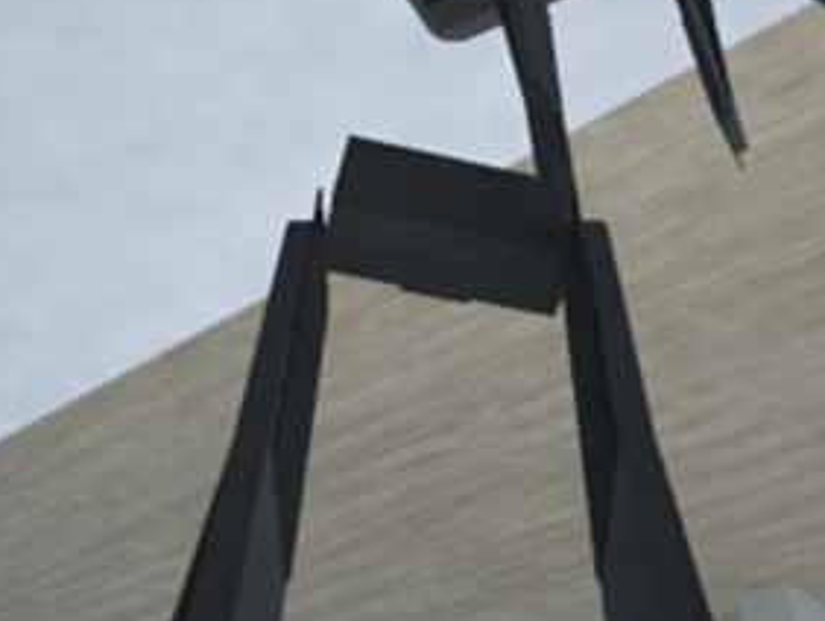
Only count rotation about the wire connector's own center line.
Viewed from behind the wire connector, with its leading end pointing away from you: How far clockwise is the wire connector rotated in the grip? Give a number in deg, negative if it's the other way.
15

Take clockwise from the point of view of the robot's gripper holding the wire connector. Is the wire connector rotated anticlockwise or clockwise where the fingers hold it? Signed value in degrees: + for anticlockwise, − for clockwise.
-15

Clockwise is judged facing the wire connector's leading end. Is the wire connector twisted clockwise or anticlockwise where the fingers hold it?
Anticlockwise

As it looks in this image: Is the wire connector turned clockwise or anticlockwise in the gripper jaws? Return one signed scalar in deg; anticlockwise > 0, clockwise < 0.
-15
